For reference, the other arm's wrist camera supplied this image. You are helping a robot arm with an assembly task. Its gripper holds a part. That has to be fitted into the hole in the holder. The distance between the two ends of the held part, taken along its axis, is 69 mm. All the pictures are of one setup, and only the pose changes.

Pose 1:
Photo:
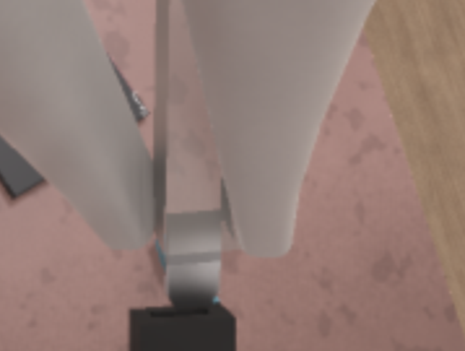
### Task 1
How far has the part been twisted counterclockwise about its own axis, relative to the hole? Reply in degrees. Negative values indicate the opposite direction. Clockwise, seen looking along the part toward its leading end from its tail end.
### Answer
-3.1
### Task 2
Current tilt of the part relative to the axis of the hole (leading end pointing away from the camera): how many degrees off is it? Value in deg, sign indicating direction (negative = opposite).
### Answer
15.7
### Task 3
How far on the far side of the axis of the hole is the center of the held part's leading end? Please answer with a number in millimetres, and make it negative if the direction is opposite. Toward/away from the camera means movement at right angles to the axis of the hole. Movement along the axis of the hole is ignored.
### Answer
2

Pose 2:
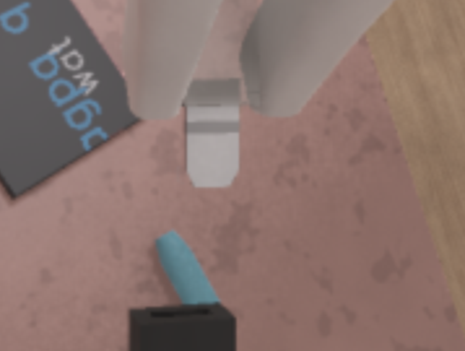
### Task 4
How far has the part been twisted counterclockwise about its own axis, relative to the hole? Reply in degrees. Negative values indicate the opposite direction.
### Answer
-0.8
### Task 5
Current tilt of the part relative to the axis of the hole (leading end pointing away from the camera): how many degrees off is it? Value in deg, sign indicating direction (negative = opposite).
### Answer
0.0
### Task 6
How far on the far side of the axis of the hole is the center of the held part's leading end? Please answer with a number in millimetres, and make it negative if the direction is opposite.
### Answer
0

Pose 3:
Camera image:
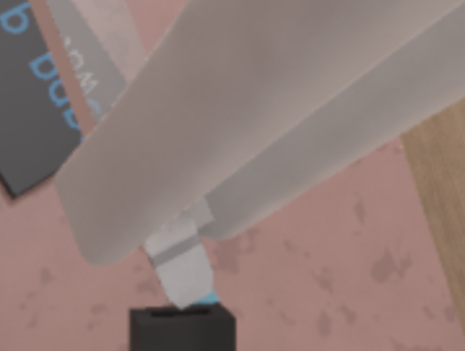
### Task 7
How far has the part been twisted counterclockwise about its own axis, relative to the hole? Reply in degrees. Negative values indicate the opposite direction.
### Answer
7.4
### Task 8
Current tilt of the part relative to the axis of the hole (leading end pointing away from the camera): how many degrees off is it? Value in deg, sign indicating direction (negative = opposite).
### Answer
11.0
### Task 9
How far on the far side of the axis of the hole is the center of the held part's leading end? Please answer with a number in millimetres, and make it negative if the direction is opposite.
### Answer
0

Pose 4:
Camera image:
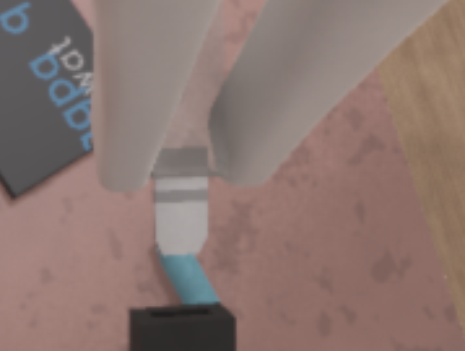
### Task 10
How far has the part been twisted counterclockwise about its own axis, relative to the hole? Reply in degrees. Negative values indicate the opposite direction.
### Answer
0.0
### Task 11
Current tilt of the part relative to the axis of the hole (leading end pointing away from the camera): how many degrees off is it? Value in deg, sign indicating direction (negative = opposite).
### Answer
0.0
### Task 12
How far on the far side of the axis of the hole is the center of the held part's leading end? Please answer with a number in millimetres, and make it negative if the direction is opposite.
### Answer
0

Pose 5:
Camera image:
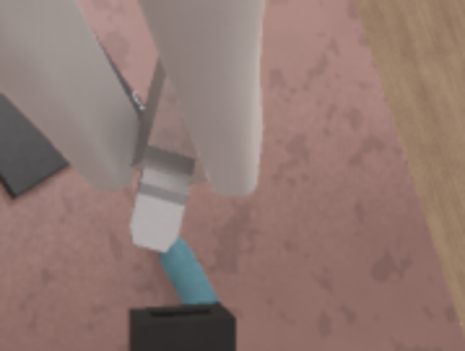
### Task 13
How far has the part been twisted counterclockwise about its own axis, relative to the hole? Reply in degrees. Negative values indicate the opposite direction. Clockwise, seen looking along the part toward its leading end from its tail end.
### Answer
0.3
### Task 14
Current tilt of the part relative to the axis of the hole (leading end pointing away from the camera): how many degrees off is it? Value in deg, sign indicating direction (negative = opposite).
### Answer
-16.7
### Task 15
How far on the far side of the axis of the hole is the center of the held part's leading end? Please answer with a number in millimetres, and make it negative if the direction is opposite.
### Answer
6

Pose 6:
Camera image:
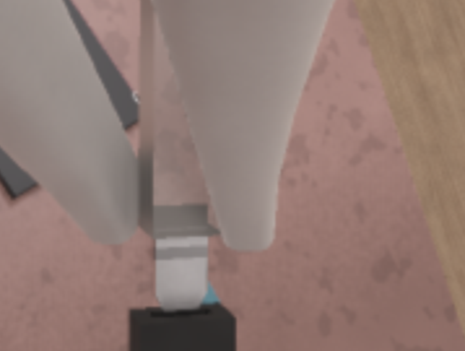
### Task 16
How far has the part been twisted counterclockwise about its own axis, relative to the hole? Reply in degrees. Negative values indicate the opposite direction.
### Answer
0.0
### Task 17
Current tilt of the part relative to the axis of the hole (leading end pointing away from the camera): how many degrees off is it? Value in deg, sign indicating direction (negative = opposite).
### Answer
0.4
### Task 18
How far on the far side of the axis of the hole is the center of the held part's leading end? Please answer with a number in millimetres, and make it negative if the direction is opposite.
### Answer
0

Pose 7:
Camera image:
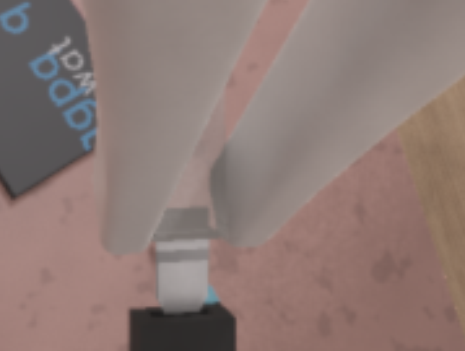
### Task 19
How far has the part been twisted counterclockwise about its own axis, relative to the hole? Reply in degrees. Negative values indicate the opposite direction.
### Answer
0.0
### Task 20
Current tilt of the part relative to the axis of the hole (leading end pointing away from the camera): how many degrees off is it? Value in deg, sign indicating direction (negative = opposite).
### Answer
0.0
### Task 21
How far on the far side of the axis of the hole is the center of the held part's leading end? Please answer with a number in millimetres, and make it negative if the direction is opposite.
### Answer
0

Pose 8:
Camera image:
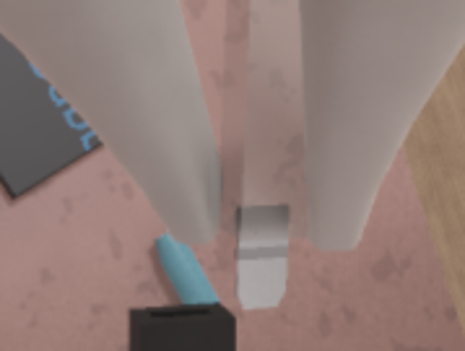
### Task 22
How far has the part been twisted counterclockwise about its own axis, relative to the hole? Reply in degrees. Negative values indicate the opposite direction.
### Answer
1.7
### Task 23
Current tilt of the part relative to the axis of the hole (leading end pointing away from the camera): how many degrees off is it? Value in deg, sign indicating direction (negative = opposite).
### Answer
3.2
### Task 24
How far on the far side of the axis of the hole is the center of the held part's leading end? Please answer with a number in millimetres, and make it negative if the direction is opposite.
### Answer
3
